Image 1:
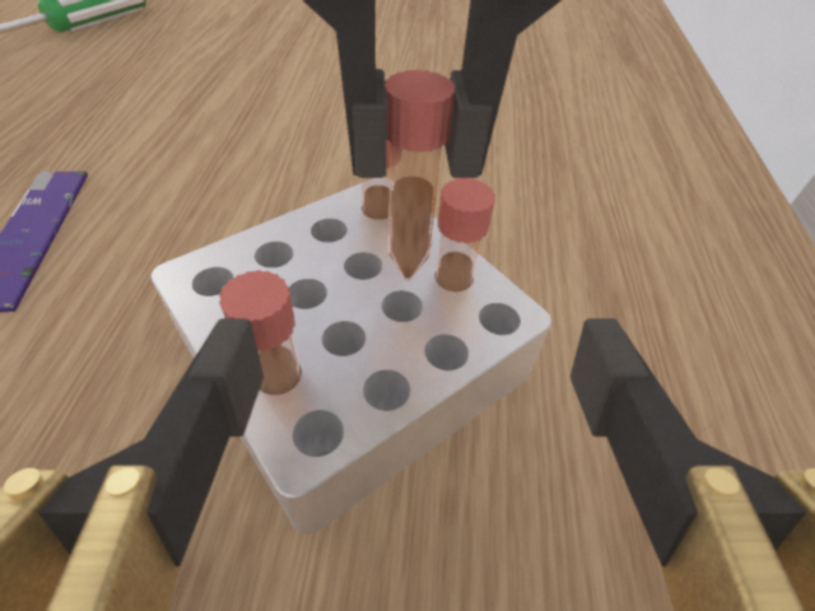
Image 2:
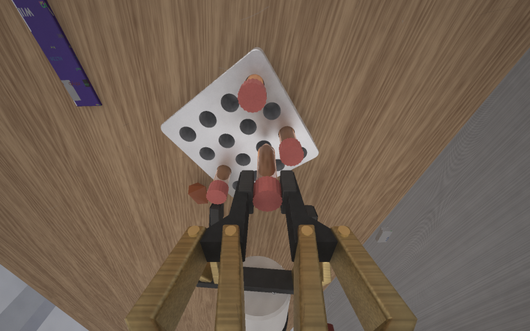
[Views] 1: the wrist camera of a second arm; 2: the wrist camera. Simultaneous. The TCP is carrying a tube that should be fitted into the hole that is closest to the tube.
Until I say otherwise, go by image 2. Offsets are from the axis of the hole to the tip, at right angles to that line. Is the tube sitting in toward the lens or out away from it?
in

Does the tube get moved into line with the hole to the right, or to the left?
left
